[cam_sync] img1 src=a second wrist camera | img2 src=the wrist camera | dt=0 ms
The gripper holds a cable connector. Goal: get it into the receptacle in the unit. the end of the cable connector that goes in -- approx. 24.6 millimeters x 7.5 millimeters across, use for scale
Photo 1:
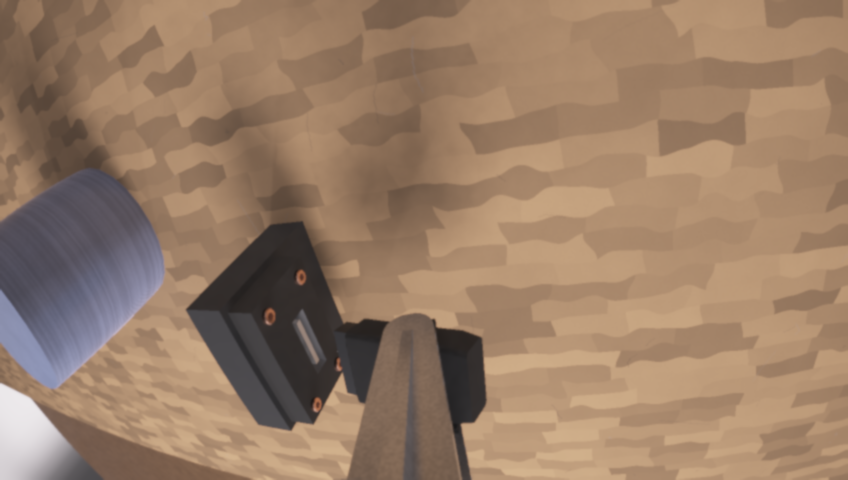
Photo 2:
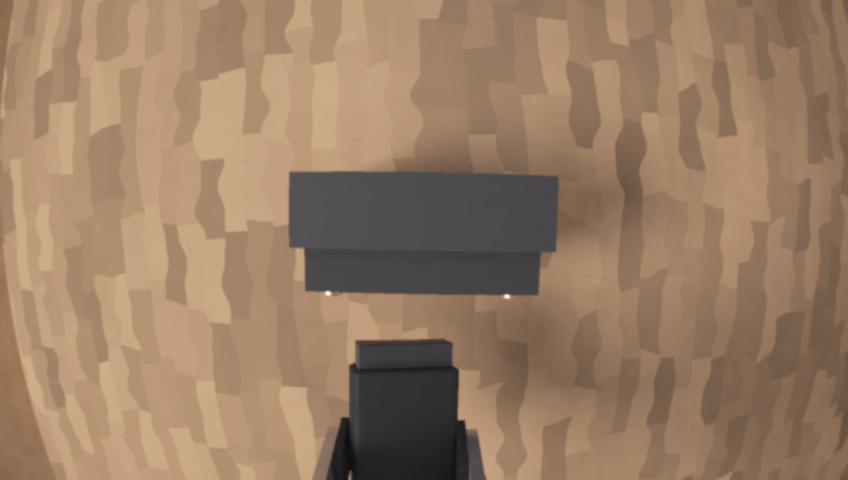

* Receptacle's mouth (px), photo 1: [310, 342]
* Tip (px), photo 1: [346, 357]
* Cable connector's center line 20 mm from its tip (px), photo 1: [395, 367]
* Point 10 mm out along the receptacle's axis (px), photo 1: [333, 343]
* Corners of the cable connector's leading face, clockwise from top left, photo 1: [332, 330], [346, 321], [358, 382], [346, 393]
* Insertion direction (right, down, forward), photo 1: [-0.94, 0.06, 0.35]
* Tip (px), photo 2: [403, 341]
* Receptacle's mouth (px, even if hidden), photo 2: [415, 279]
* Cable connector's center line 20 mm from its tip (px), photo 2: [402, 414]
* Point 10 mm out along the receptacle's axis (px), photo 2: [414, 316]
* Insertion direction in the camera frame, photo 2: [0.02, -1.00, -0.10]
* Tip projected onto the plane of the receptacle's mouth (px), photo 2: [403, 281]
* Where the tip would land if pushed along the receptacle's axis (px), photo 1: [308, 355]
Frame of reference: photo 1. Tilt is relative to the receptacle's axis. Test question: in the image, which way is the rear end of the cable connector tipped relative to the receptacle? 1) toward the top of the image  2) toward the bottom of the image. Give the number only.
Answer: 2
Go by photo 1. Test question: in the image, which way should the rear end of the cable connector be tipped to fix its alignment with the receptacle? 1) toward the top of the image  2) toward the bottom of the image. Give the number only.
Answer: 1
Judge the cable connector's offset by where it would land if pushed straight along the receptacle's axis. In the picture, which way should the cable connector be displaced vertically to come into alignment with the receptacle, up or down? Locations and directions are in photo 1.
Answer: Up
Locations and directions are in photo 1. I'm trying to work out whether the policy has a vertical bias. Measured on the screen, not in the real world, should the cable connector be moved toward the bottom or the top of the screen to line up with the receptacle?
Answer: Top
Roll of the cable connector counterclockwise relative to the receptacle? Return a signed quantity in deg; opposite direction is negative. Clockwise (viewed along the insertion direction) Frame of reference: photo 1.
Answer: -15
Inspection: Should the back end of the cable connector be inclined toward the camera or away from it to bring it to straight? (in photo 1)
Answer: The back end should be inclined 7° away from the camera.
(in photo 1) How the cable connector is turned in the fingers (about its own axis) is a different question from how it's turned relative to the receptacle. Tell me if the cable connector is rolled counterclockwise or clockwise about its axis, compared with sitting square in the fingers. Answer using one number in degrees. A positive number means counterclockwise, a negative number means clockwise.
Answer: -15
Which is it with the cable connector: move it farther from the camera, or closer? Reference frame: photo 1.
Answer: Move it farther from the camera, 0.8 mm.
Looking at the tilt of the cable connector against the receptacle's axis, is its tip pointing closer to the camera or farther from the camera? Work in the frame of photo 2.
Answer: Farther
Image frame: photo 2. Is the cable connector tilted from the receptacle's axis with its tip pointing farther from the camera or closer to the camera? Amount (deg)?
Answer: 9° farther
